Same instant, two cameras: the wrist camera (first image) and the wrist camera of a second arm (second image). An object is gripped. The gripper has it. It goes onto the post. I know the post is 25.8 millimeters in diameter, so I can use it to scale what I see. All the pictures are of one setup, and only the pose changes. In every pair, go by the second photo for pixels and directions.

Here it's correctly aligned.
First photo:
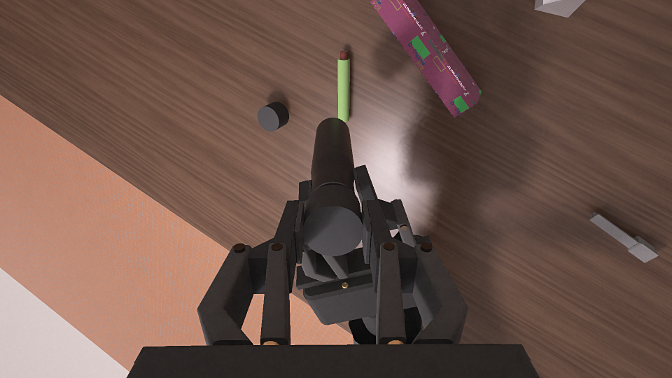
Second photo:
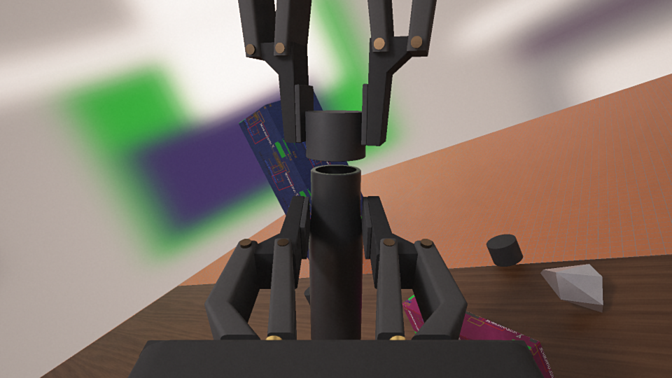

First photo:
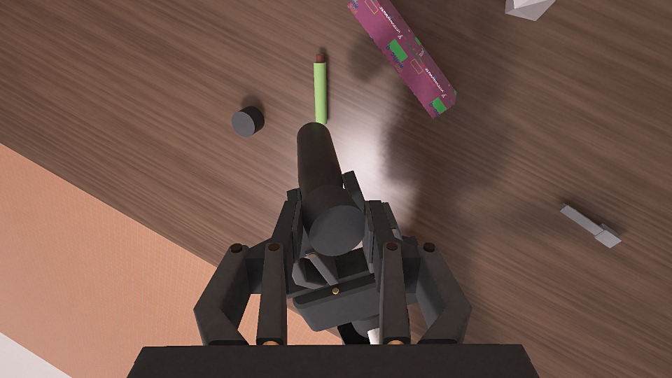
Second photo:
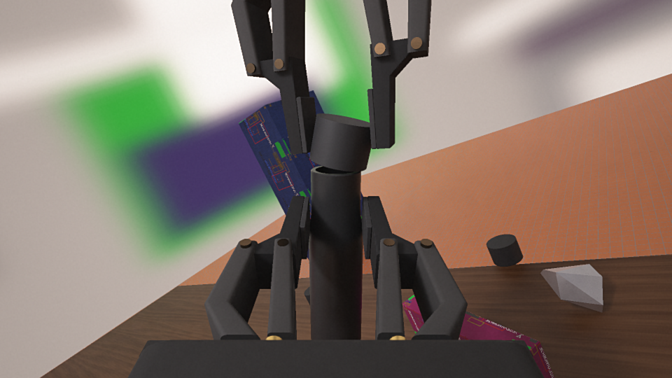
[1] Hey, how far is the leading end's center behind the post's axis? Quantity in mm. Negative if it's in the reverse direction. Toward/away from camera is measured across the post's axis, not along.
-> +2.9
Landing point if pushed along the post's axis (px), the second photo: (338, 168)

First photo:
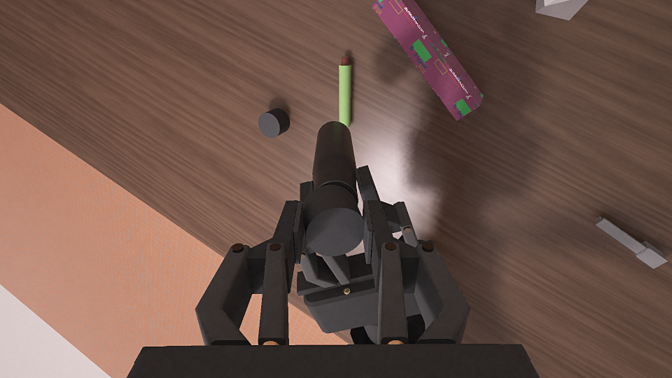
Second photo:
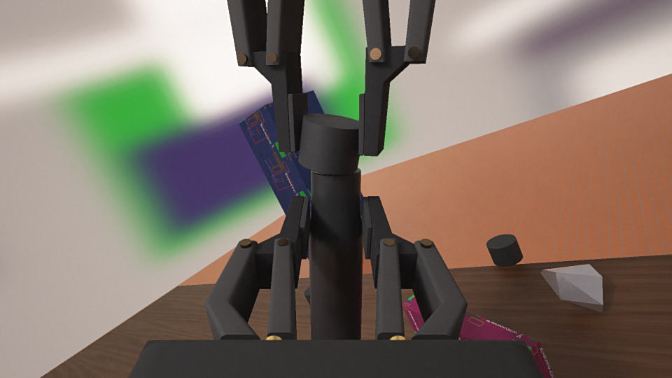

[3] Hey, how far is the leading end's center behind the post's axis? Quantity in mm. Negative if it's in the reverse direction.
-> -1.1
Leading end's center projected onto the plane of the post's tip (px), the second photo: (328, 169)
